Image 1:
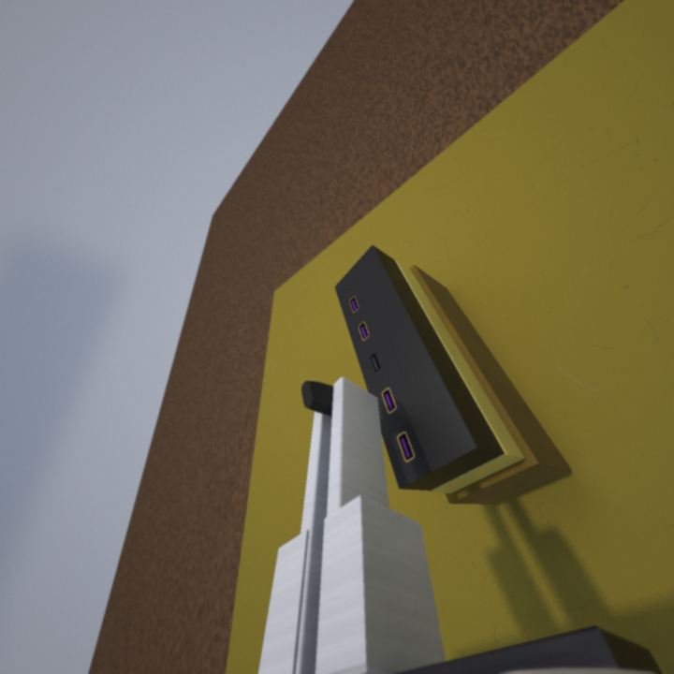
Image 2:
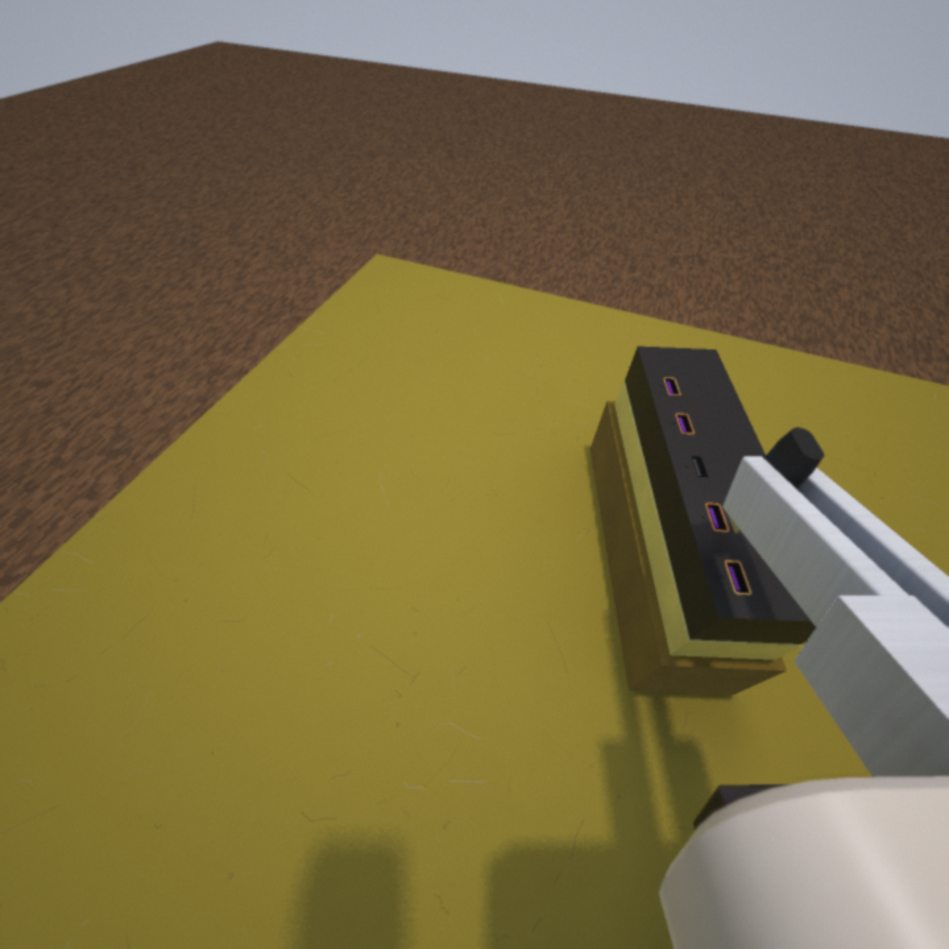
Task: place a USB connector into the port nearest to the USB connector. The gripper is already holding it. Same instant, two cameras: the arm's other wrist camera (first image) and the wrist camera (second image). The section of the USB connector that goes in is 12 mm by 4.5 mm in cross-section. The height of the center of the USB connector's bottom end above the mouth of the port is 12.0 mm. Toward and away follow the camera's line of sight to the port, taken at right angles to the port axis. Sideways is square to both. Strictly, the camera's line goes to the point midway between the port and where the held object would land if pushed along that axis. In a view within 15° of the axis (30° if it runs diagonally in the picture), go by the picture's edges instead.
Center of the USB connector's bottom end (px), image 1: (377, 412)
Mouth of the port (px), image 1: (388, 400)
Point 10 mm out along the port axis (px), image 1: (376, 396)
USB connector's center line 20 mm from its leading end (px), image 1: (349, 404)
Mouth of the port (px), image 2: (717, 517)
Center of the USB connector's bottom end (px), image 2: (735, 520)
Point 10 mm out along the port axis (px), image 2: (728, 503)
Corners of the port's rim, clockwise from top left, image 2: (706, 504), (718, 504), (727, 530), (715, 529)
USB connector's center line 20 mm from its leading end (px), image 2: (763, 490)
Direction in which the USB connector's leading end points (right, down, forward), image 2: [-0.02, 0.61, 0.79]
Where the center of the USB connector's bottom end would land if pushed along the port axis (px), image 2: (721, 536)
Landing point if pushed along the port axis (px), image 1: (392, 415)
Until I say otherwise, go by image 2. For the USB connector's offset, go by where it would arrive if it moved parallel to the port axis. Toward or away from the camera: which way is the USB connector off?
Toward the camera
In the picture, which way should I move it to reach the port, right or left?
left
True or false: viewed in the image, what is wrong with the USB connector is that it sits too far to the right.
True
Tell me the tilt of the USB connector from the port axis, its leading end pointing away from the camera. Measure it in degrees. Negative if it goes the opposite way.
0
